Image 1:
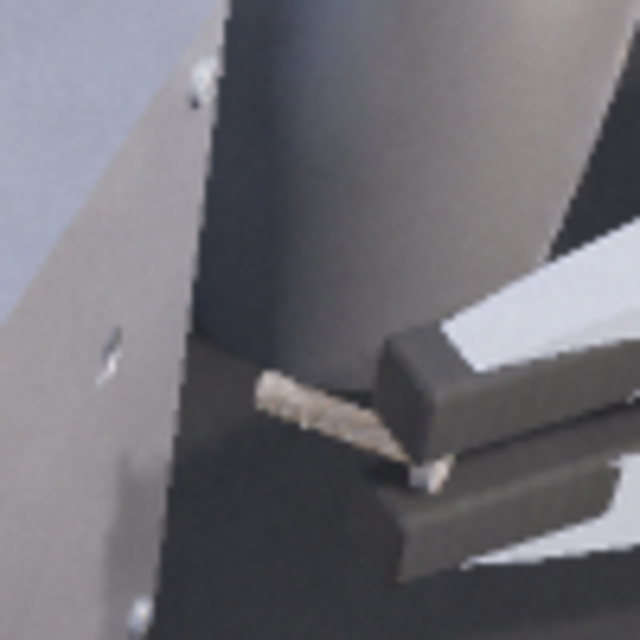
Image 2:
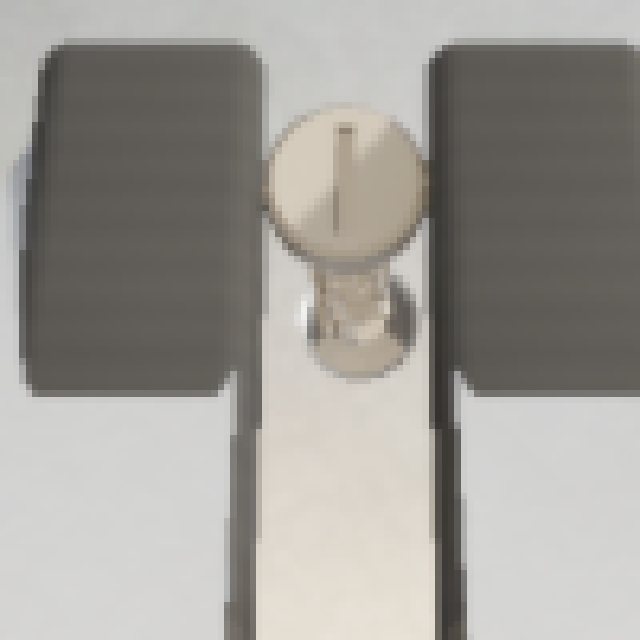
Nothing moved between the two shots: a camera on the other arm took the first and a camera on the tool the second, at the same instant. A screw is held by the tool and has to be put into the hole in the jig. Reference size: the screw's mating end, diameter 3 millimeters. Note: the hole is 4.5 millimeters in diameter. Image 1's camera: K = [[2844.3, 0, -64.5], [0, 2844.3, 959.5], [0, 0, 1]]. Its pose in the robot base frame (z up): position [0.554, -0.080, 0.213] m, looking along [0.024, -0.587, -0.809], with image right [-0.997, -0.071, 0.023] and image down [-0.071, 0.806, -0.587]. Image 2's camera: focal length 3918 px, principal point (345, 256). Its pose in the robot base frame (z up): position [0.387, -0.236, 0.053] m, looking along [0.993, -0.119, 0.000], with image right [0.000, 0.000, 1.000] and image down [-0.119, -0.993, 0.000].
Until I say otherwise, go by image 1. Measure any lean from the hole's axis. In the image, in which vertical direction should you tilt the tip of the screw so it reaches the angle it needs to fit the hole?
Down
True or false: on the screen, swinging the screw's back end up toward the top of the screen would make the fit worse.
False
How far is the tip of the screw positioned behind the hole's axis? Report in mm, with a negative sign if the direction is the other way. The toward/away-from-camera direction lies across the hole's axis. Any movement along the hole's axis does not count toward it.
+1.9
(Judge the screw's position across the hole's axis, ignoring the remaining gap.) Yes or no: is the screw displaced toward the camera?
No
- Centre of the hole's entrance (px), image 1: (108, 357)
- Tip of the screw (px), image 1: (261, 388)
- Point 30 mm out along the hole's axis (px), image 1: (455, 472)
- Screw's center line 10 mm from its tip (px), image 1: (374, 432)
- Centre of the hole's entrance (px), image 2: (359, 321)
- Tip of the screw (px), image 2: (353, 308)
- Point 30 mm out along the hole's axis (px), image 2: (362, 125)
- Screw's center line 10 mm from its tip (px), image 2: (348, 232)
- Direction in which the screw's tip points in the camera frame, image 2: [0.02, 0.29, 0.96]
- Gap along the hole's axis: 12.5 mm
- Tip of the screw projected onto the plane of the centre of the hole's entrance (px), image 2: (353, 377)
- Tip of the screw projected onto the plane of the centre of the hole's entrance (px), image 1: (119, 342)
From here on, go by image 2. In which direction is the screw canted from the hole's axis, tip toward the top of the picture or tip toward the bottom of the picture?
Down
